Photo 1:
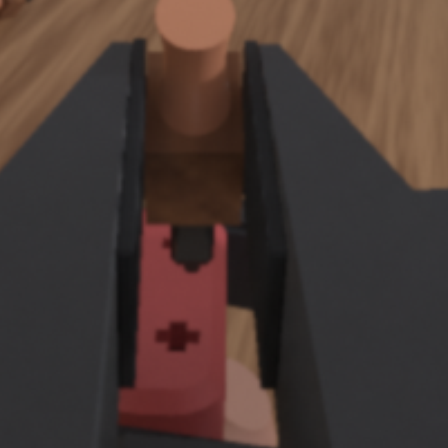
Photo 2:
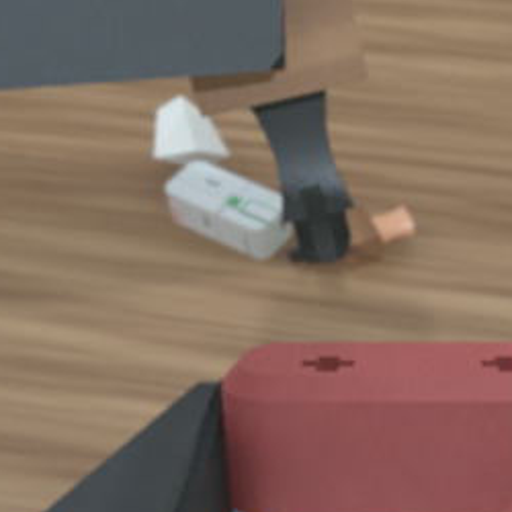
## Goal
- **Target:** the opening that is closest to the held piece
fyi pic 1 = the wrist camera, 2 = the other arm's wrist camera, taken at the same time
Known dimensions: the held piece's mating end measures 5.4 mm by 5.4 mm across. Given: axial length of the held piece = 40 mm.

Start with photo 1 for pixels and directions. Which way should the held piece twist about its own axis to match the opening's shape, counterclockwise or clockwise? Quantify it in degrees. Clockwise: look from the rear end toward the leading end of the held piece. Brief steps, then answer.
Across its leading end, its midline runs from (178, 261) to (206, 261)
Matched to the opening, that would run from (178, 261) to (206, 262)
So it's rolled about 2° counterclockwise
So: clockwise, 2 deg
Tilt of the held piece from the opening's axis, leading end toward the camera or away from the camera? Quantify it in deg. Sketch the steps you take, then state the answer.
If it were straight, the held piece would be seen about 52° from end-on
It's seen about 39° from end-on
Its rear end leans 52 - 39 = 13° toward the camera, so its leading end points away from the camera
So: away, 13 deg
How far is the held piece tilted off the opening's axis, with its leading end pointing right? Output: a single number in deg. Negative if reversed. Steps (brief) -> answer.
Leading end at (192, 261)
30 mm back along its center line: (194, 85)
If it were straight, that would be at (197, 50)
The difference has a component of 2.5 px left
At about 9.06 px/mm, that's 2.5 / 9.06 = 0.3 mm
Its rear end leans asin(0.3 / 30) = 1° that way, so its leading end points right
So: 1
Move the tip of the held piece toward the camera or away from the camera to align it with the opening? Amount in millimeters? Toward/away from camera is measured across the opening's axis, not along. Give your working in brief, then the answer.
Photo 1: leading end at (192, 261), opening at (177, 336)
Photo 2: leading end at (330, 259), opening at (327, 363)
Let g be the gap along the axis, d the offset away from photo 1's camera, and s the offset to the right in photo 1
s ≈ 1.7 mm
In photo 1 it looks 9.2 mm out along the axis: 0.74 g + 0.67 d - 0.01 s = 9.2
In photo 2 it looks 0.5 mm across the axis (right is positive): 1.0 d - 0.04 s = 0.5
Solving: g = 11.9 mm, d = 0.6 mm
So: toward, 0.6 mm
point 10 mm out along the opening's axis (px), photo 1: (178, 276)
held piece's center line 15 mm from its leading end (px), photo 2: (292, 112)
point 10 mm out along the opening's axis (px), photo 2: (325, 273)
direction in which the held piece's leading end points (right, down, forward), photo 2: [0.21, 0.91, 0.35]
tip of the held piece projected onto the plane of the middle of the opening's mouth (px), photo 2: (332, 368)
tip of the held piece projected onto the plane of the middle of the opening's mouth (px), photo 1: (190, 333)
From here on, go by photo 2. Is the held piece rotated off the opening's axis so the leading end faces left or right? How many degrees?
right, 13 deg
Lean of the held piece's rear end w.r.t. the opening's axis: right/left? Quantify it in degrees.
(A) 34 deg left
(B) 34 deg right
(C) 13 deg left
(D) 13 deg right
C
